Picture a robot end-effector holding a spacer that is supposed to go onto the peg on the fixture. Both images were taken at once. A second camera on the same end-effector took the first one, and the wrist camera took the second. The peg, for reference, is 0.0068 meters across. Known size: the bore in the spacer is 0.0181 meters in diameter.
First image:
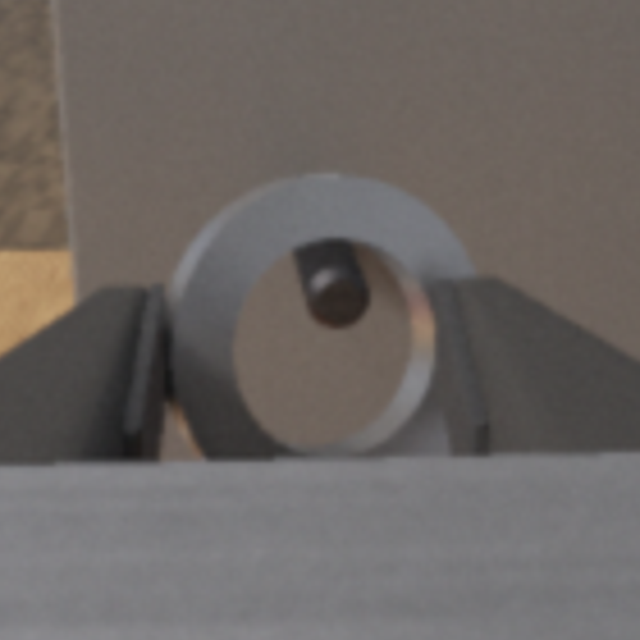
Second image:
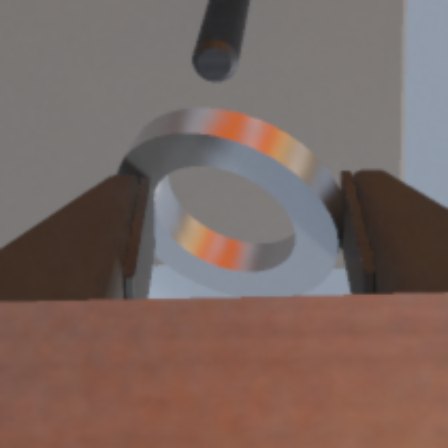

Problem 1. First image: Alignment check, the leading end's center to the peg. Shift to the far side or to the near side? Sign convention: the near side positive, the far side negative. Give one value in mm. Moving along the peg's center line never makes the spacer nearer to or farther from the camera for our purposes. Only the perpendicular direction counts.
-7.5
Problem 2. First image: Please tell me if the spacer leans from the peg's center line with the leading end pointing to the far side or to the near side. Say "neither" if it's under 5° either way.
Far side
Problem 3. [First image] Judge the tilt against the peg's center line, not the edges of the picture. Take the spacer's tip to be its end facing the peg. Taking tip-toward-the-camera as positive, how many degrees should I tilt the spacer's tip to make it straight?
11 degrees
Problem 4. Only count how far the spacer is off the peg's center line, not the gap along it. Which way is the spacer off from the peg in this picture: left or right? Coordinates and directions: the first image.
left
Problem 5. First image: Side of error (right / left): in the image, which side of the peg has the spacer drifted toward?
Left
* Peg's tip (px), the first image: [339, 301]
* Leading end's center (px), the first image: [317, 338]
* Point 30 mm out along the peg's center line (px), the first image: [385, 440]
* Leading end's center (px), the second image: [235, 193]
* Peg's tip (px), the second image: [214, 63]
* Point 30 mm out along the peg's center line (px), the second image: [187, 176]
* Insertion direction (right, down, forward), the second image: [0.09, -0.35, 0.93]
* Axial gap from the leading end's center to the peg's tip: 23.4 mm
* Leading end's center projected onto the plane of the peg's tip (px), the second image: [248, 104]
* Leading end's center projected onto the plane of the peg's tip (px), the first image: [291, 245]
